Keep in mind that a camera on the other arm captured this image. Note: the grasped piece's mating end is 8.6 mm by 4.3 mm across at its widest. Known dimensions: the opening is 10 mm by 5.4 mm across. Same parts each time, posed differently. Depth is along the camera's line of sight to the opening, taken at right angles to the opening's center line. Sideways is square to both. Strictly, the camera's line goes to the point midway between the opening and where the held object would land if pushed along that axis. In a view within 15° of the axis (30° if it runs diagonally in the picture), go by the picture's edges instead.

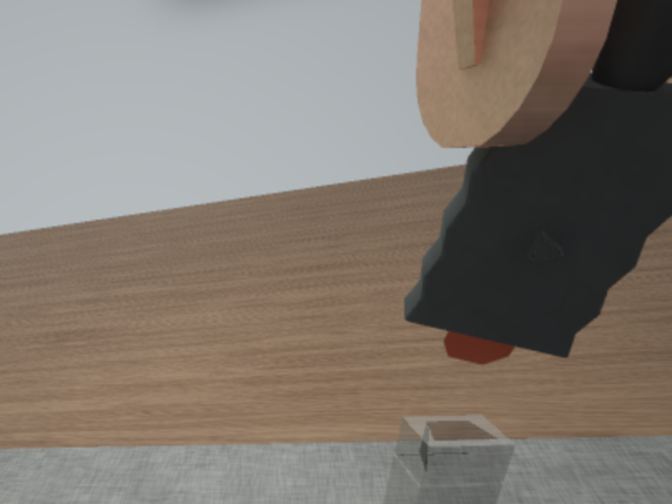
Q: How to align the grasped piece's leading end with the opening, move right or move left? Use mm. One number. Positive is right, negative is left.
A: 1.5

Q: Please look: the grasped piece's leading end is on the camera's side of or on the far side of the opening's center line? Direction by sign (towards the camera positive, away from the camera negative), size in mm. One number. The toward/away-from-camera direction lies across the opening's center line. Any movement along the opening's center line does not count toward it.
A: -0.5
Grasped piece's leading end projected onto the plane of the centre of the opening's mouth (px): [446, 425]

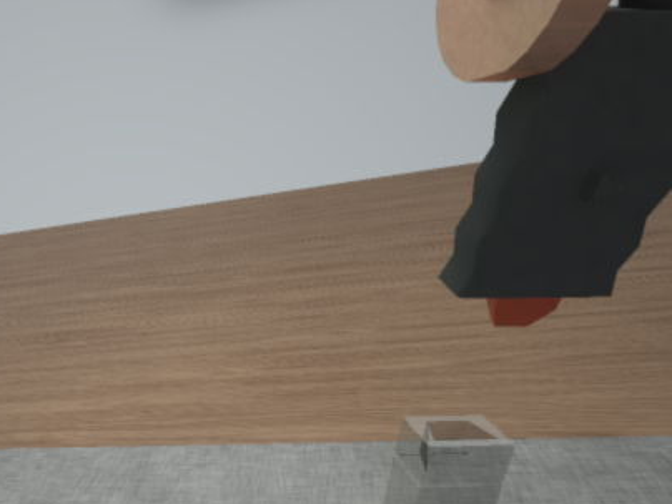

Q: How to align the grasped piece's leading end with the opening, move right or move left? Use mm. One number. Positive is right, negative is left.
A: -2.3
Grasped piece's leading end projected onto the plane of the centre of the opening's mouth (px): [474, 430]

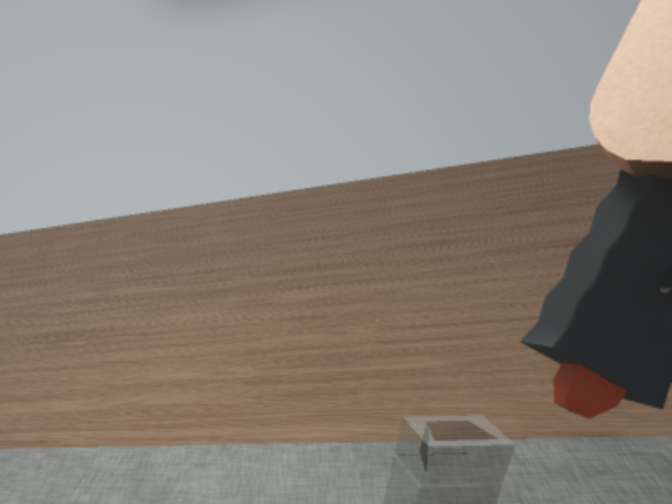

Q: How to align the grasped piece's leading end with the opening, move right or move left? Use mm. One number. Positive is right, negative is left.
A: -12.6
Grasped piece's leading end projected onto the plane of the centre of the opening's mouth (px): [558, 441]

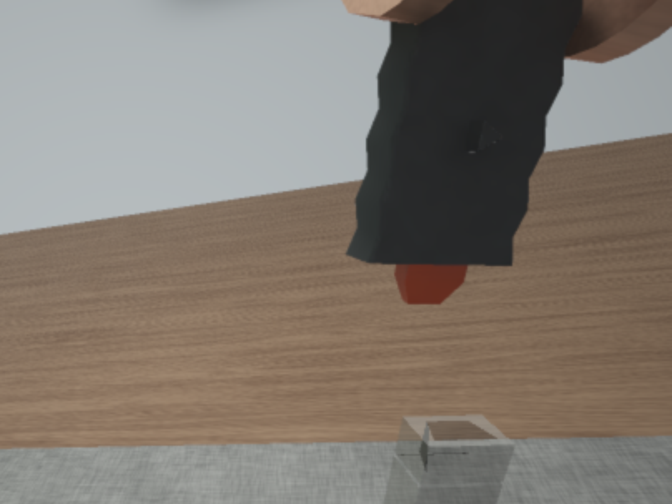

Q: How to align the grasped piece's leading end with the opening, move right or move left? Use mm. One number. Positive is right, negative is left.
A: 8.6

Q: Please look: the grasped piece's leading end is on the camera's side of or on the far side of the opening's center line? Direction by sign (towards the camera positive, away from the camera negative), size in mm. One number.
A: 7.6
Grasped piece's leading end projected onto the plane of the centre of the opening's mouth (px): [389, 438]

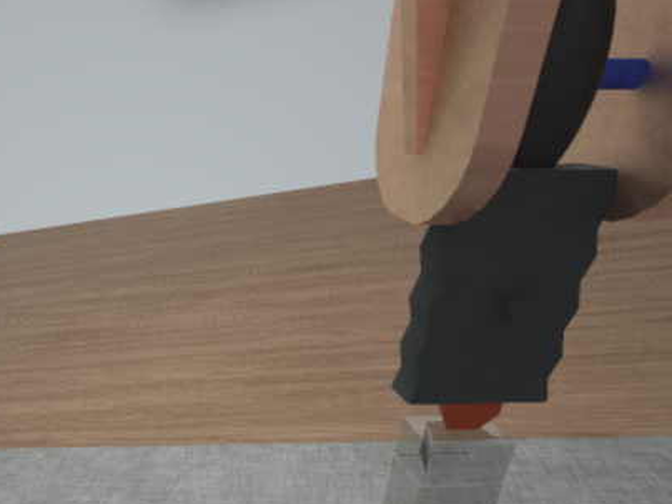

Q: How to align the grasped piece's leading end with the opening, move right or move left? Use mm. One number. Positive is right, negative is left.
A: 0.0

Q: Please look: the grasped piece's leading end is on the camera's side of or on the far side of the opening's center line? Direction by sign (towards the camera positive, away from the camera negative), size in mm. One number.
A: 0.0
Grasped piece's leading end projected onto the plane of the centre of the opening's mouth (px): [456, 430]

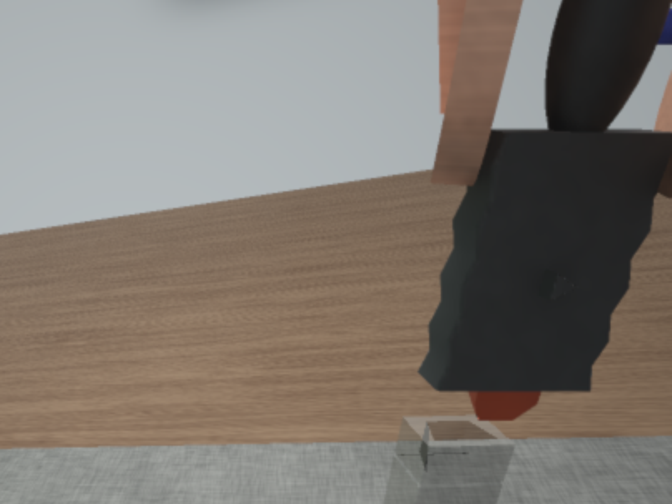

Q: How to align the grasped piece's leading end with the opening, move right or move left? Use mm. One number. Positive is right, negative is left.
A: -3.6

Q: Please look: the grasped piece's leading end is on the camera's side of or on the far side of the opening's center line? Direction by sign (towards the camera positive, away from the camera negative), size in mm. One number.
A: 3.3
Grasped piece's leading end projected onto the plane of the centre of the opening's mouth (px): [481, 448]

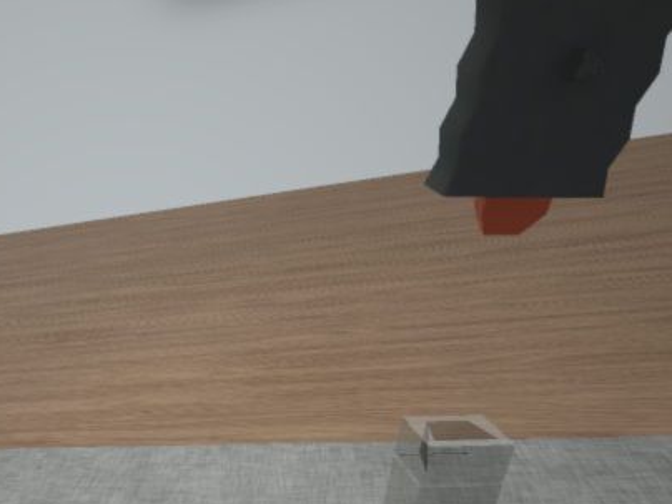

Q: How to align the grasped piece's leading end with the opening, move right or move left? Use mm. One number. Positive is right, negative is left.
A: 1.7

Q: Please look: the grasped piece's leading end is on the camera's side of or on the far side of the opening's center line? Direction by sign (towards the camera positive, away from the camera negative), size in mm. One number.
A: -2.1
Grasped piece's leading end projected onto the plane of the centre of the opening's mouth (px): [446, 421]

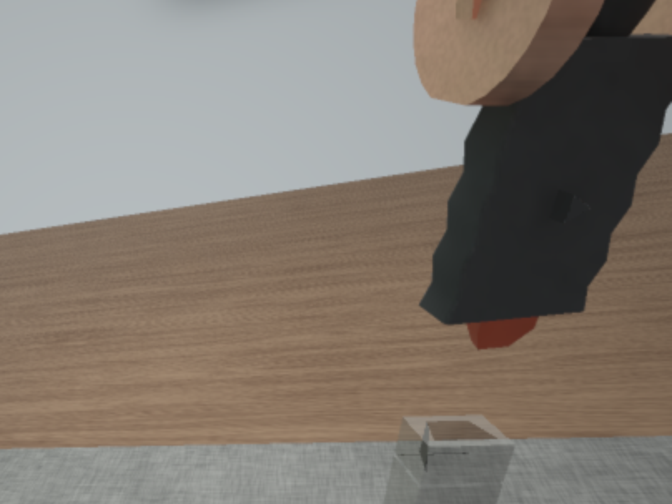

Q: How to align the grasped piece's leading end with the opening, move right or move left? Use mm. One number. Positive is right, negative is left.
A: -0.8

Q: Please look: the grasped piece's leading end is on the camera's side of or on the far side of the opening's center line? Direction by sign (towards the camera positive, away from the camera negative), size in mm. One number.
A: 1.1
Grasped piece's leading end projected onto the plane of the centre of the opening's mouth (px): [462, 435]
